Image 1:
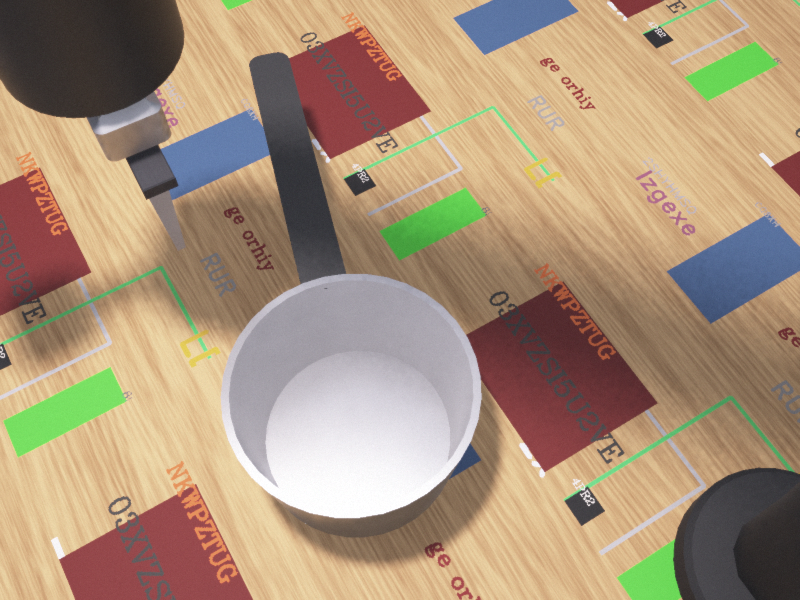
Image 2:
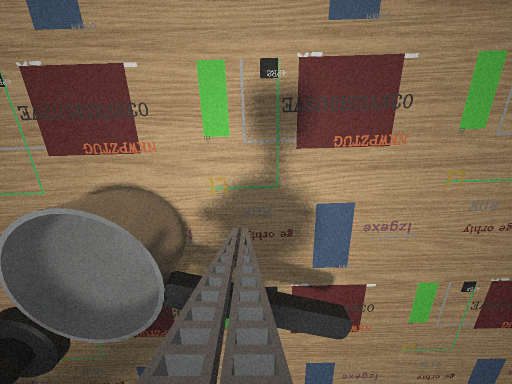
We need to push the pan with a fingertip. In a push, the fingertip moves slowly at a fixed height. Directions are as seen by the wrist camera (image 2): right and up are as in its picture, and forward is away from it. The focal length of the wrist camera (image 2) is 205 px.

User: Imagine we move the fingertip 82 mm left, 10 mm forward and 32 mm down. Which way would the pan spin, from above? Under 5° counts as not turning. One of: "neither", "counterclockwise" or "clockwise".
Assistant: neither

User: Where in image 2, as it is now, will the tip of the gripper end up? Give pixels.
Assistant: (128, 272)

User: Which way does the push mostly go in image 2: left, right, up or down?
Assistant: left

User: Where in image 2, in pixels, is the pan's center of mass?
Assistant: (131, 253)
